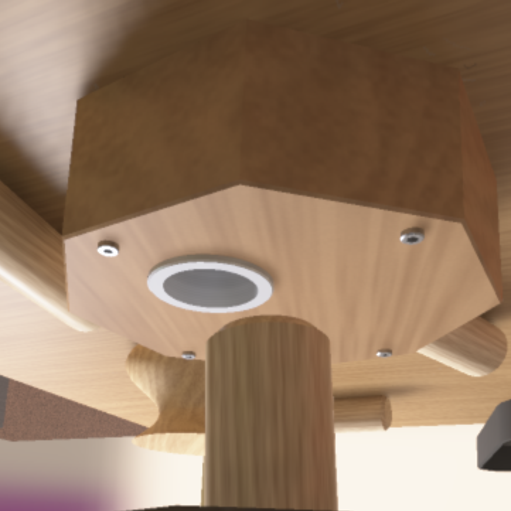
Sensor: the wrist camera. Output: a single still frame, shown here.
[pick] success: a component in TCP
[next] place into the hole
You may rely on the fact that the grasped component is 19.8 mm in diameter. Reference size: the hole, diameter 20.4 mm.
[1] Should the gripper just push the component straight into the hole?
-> Not yet. Tilt the component's back end 3° left and 2° away from the camera, pivoting on its tip. Move the component 10.7 mm left and 29.4 mm away from the camera. Then guide it straight in.
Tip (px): (267, 334)
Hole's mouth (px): (210, 289)
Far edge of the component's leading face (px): (264, 351)
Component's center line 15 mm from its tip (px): (269, 426)
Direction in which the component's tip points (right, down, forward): [-0.01, -0.97, 0.25]
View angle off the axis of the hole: 67°
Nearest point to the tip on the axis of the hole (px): (205, 380)
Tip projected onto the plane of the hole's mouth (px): (270, 221)
